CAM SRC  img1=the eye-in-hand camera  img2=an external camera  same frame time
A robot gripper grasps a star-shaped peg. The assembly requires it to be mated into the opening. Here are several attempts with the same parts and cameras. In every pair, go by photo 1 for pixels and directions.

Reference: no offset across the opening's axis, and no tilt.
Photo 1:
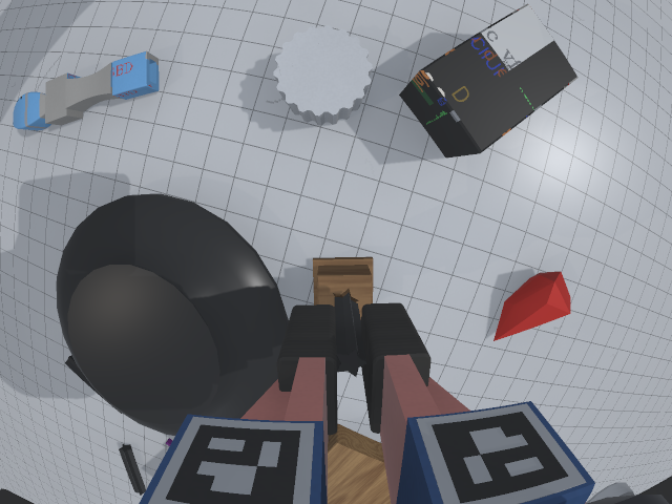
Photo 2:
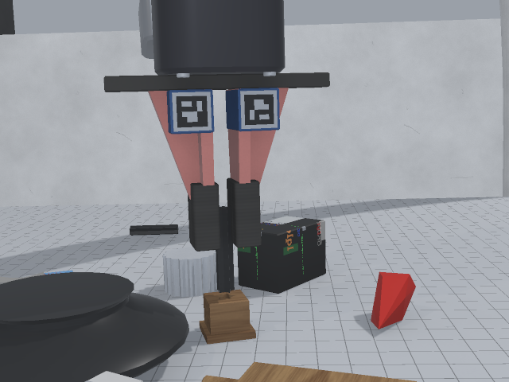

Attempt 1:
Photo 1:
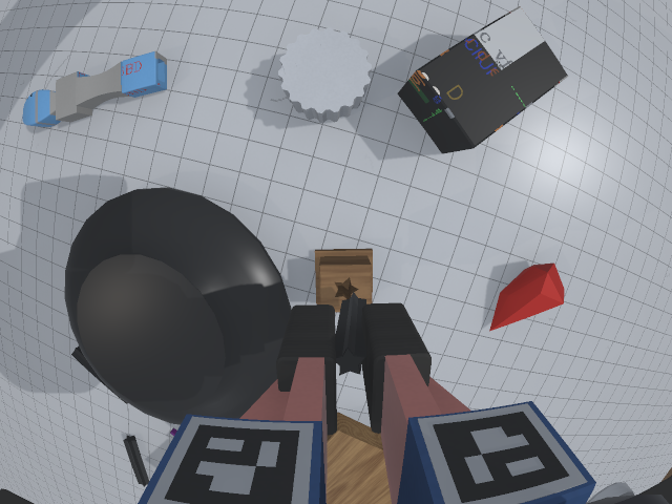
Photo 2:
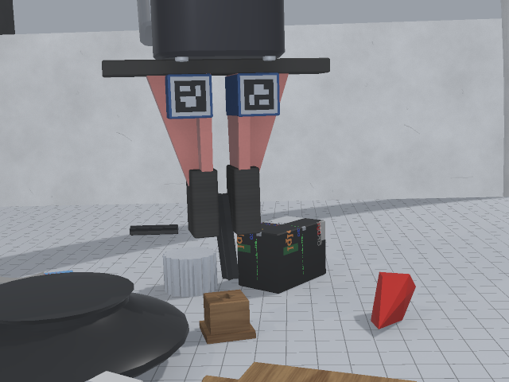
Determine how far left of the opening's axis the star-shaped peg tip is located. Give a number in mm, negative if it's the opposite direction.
-2.2
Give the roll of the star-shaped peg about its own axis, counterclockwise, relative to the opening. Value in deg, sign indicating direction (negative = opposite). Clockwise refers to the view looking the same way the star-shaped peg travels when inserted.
+22
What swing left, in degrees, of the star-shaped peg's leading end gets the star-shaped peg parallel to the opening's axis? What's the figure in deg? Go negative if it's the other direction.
+5
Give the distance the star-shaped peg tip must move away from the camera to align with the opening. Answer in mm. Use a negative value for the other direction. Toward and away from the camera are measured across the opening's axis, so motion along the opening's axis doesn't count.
-2.1

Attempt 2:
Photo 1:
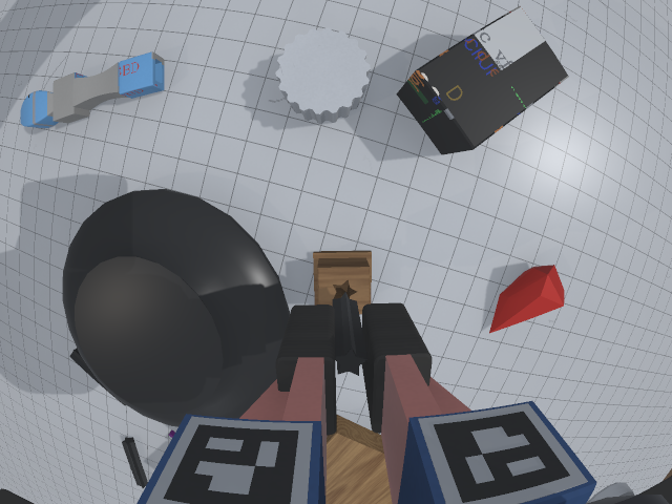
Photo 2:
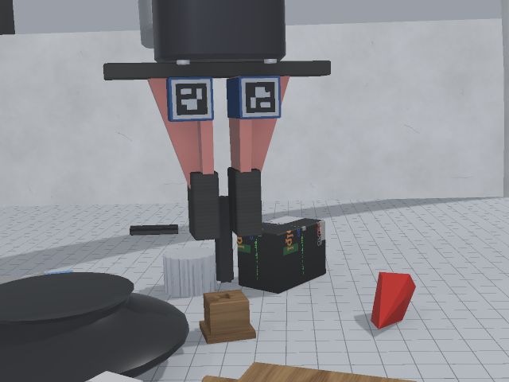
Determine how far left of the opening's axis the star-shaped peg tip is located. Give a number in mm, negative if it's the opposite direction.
+0.2
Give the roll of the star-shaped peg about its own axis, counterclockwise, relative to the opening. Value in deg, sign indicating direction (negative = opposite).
+12
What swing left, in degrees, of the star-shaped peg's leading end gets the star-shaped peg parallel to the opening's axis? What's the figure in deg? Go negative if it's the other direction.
0
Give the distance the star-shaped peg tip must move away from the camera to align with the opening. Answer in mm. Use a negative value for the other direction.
-1.3

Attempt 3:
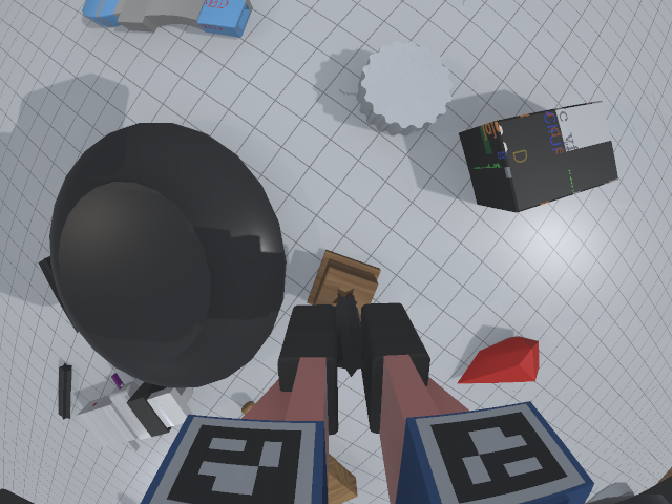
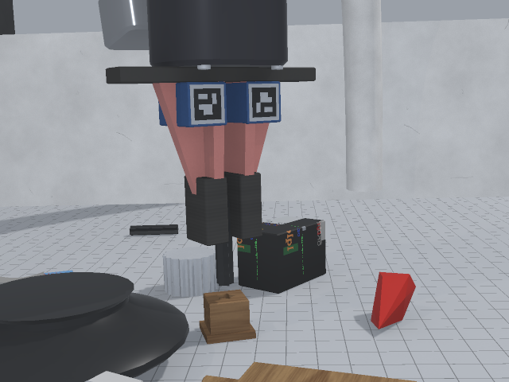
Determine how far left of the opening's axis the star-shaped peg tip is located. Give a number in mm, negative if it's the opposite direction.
0.0
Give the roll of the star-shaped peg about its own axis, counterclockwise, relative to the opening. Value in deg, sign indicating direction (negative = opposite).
0
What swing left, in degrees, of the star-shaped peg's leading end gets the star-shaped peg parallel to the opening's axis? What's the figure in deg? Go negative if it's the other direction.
0
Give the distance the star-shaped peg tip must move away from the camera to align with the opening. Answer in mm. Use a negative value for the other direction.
+0.2
